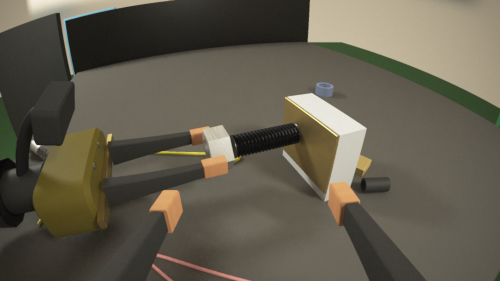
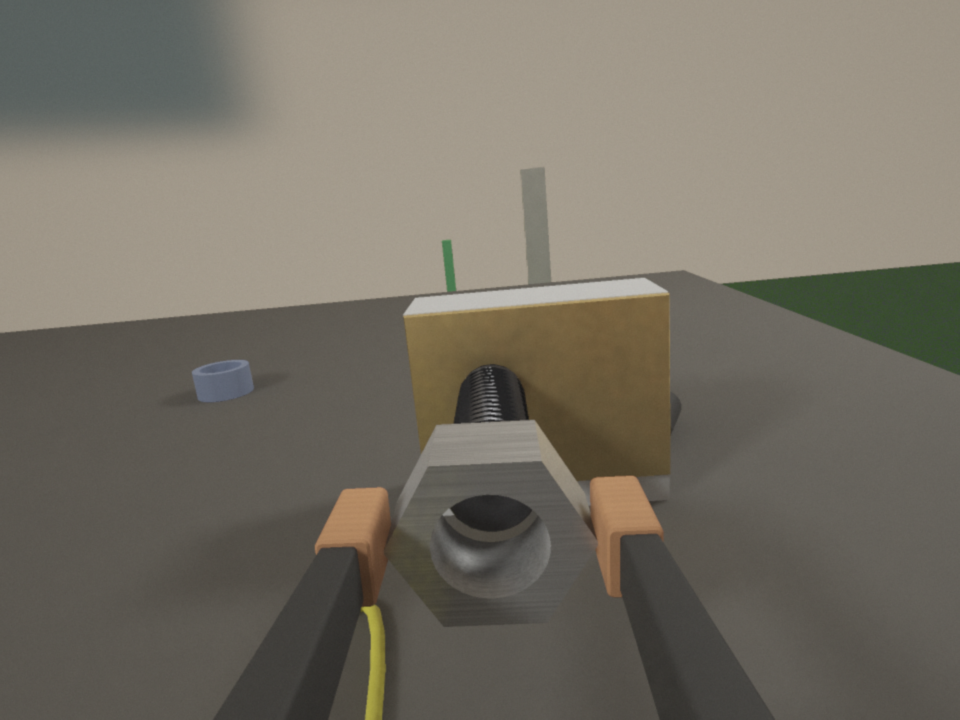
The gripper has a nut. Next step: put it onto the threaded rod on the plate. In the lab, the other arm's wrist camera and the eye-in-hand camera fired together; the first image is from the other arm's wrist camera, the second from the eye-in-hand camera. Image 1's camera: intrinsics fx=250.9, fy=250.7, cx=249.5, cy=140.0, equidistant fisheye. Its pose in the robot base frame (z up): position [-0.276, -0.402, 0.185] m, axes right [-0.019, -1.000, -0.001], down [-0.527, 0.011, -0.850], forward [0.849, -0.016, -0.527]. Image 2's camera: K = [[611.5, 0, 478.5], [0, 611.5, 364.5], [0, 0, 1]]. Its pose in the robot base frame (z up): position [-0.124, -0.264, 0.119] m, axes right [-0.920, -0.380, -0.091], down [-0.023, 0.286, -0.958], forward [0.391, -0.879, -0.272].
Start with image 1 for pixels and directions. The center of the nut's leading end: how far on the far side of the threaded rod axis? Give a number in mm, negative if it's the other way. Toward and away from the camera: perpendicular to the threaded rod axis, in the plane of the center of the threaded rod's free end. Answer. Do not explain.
-0.5
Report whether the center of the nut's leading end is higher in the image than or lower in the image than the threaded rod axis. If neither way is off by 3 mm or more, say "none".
none
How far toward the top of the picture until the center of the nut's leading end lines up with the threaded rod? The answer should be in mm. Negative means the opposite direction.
-1.0
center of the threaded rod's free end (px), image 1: (232, 147)
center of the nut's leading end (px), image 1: (227, 147)
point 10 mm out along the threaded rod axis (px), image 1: (222, 149)
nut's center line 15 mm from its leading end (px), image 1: (212, 150)
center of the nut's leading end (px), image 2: (490, 496)
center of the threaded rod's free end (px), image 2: (491, 491)
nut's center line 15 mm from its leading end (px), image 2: (490, 533)
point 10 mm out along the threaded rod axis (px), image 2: (491, 512)
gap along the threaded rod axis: 4.6 mm
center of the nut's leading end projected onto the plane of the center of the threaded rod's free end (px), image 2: (490, 487)
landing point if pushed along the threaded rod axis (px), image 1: (231, 146)
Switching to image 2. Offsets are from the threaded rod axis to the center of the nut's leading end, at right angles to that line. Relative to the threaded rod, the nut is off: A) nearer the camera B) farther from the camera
A
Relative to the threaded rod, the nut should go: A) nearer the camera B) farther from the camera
B
